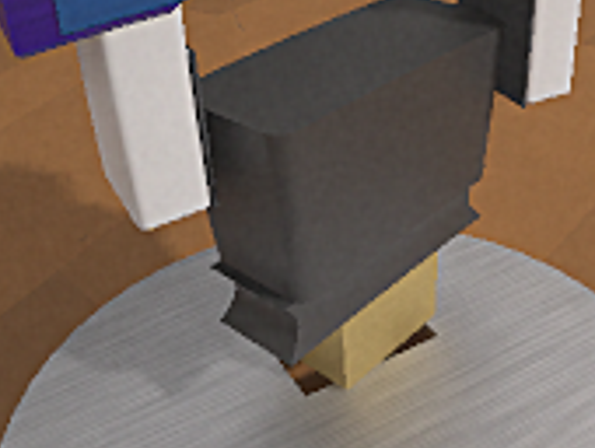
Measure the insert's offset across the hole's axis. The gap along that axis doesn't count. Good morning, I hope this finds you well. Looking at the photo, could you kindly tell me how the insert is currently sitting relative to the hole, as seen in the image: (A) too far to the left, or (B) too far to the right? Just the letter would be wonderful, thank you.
B

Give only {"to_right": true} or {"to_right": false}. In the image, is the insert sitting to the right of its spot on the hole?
{"to_right": true}

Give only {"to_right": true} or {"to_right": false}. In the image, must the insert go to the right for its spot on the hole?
{"to_right": false}

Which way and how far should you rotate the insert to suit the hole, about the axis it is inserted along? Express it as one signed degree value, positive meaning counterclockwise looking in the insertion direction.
-18°

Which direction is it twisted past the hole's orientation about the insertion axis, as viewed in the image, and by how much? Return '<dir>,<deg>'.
counterclockwise,18

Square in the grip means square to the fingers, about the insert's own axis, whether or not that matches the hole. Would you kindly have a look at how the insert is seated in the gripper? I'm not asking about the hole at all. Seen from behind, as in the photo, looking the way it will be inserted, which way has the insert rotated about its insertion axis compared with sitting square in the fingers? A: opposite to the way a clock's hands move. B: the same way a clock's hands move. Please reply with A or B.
A

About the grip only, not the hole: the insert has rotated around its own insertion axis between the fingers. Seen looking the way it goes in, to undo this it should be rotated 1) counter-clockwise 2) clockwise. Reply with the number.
2

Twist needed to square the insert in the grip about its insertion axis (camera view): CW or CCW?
CW
